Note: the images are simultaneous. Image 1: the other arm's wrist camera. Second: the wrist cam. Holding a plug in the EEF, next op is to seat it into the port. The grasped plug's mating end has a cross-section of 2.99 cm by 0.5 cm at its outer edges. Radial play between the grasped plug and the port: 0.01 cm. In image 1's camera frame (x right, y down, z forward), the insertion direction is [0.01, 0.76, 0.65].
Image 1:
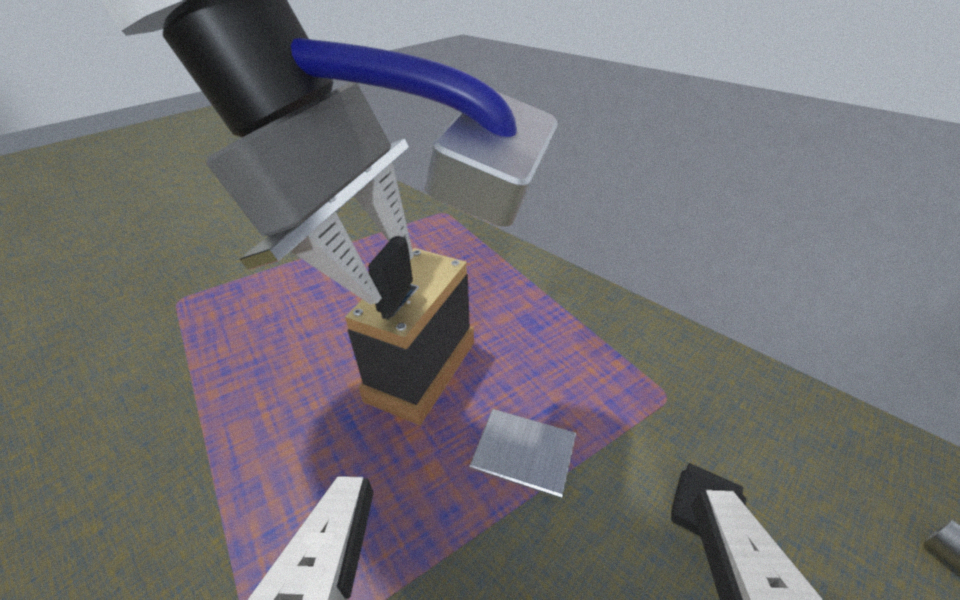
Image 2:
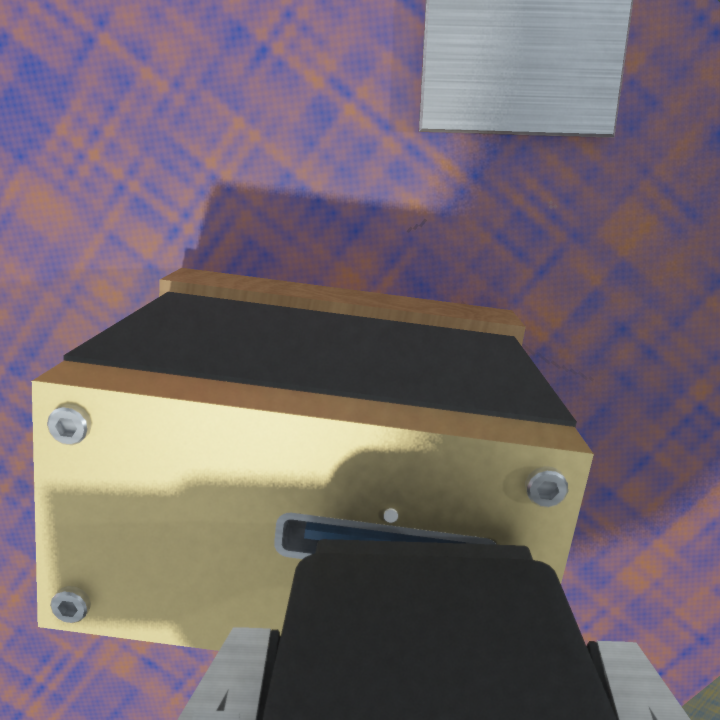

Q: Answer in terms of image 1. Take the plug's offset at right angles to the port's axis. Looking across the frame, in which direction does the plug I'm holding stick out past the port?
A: To the left.

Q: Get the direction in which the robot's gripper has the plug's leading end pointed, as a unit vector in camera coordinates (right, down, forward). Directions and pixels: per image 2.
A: [0.04, -0.29, 0.96]

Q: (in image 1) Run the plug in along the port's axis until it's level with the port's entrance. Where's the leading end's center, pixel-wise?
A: [397, 305]

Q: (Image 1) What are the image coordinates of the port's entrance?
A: [401, 300]

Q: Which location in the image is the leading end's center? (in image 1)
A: [396, 303]

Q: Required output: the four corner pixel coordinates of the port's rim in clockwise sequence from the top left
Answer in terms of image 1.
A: [410, 284], [417, 286], [391, 316], [383, 314]

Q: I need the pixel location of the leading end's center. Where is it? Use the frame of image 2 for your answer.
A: [422, 556]

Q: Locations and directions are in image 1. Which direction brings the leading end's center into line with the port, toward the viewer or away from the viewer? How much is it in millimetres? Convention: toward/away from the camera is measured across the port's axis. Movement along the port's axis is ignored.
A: 4.4 mm away

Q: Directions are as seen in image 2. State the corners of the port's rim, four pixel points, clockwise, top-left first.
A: [284, 518], [492, 545], [485, 576], [281, 549]

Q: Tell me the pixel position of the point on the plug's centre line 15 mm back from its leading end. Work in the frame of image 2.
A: [428, 628]

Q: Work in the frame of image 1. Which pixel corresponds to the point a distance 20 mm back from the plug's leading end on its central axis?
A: [392, 276]

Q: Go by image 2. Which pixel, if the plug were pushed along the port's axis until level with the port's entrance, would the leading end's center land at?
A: [421, 548]

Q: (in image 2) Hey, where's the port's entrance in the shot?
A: [385, 547]

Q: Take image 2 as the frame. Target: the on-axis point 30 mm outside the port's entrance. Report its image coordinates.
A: [385, 712]

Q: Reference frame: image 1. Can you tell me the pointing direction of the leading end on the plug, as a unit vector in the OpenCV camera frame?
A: [0.01, 0.76, 0.65]

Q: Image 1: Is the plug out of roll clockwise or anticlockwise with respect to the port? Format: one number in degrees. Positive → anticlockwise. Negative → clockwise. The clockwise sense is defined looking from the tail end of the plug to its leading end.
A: 6

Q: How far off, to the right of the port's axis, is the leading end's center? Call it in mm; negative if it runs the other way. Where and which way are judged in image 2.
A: 5.2

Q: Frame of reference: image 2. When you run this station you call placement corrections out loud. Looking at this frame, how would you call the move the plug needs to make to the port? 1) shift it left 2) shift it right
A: 1

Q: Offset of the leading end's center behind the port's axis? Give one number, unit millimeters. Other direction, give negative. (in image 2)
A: 0.4
